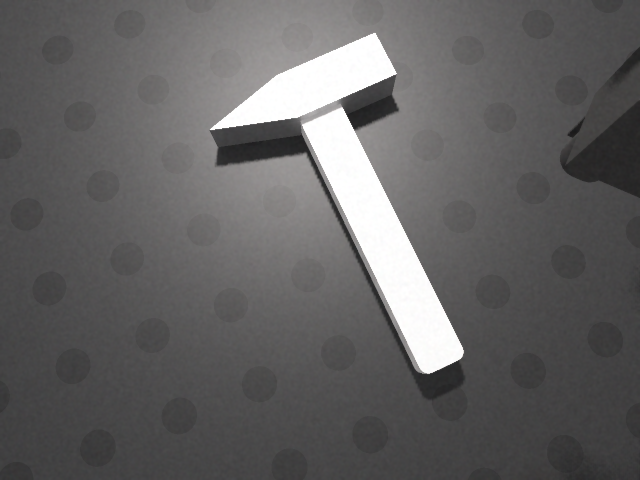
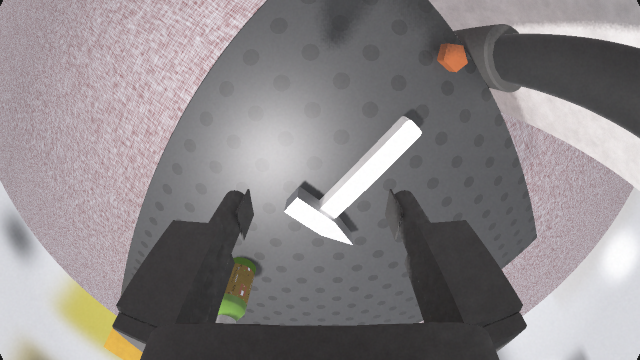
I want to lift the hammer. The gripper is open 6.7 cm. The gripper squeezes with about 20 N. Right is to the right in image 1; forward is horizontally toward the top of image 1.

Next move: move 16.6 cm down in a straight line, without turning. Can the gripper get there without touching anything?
No
